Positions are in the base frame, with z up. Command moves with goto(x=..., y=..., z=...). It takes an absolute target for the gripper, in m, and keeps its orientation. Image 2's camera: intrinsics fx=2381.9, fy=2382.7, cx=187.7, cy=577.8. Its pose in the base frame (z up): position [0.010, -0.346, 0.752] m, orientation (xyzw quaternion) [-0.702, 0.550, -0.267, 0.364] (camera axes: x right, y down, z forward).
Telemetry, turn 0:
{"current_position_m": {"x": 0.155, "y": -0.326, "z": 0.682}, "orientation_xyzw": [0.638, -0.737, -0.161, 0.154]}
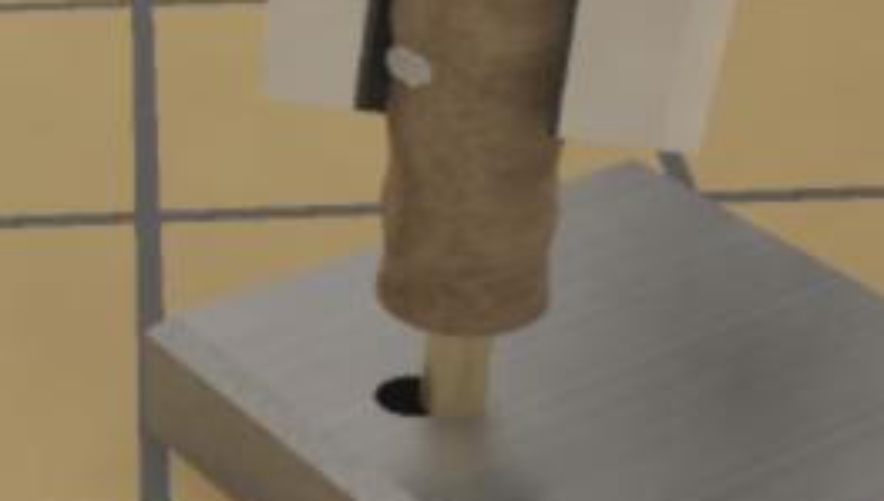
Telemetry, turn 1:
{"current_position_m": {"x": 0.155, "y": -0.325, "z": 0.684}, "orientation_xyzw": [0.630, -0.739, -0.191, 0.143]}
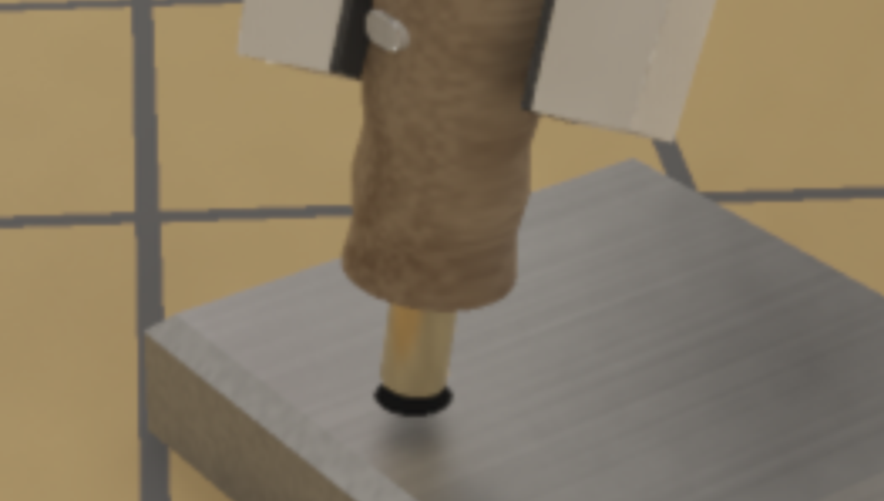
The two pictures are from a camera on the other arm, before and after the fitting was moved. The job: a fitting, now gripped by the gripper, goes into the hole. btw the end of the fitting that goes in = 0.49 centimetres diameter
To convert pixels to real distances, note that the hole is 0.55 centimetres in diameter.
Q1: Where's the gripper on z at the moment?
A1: 0.684 m
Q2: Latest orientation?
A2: [0.630, -0.739, -0.191, 0.143]
